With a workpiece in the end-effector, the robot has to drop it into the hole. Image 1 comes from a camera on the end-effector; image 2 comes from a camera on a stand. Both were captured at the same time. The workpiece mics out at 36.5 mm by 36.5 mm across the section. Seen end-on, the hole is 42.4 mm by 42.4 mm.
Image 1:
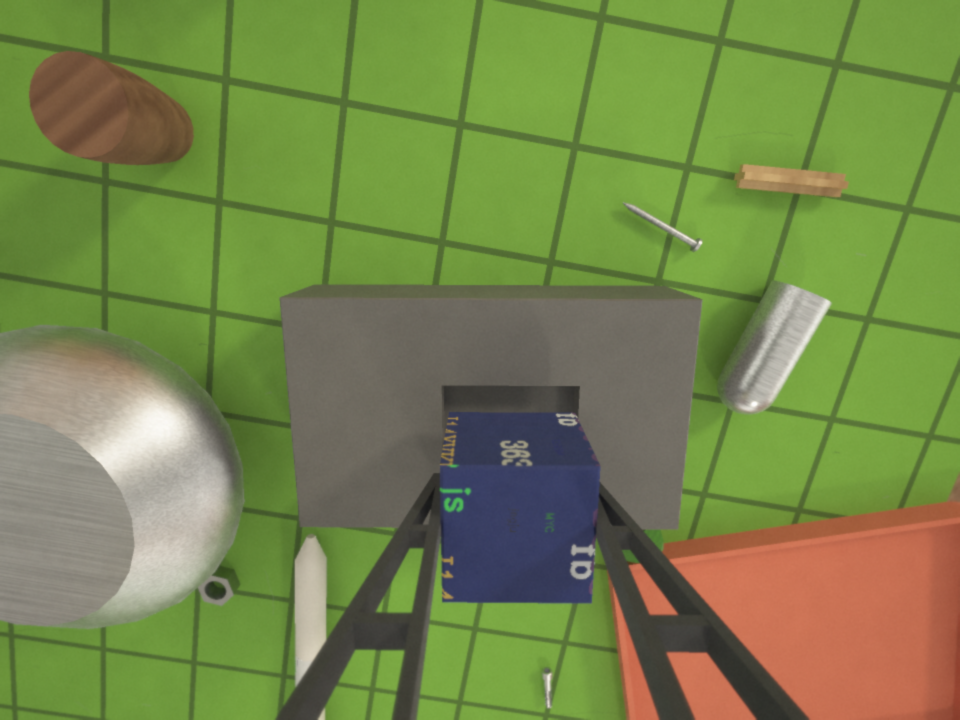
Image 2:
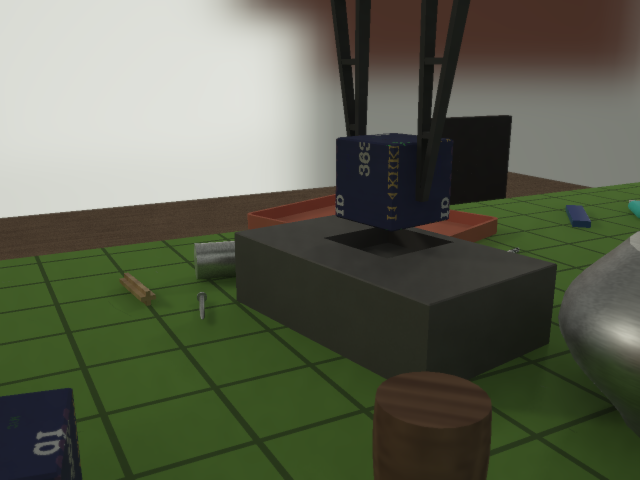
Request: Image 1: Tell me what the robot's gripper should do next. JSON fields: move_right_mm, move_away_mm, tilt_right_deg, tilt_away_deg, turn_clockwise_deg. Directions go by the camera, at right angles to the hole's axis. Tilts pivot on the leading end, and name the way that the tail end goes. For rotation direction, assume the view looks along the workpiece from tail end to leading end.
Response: {"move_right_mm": 0.2, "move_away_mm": -1.9, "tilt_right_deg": 0, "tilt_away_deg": 0, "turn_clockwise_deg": 0}
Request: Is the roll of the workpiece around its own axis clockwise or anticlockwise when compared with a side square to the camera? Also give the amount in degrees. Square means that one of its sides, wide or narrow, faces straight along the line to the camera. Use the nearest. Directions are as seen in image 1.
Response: 7° clockwise
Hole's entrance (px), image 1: (509,449)
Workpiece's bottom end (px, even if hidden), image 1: (510,469)
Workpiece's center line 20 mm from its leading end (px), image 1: (514,502)
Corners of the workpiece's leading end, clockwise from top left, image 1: (451,413), (572,414), (566,521), (452,521)
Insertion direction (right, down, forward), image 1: [0.01, -0.25, 0.97]
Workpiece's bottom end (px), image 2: (391,218)
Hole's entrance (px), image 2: (388,240)
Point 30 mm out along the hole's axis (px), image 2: (390,175)
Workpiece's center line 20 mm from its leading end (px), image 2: (393,175)
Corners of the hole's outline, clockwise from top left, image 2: (323,237), (388,224), (454,242), (387,258)
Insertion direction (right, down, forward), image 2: [0.00, 0.97, 0.26]
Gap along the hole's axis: 9.8 mm
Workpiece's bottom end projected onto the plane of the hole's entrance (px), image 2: (390,239)
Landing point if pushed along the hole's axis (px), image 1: (509,455)
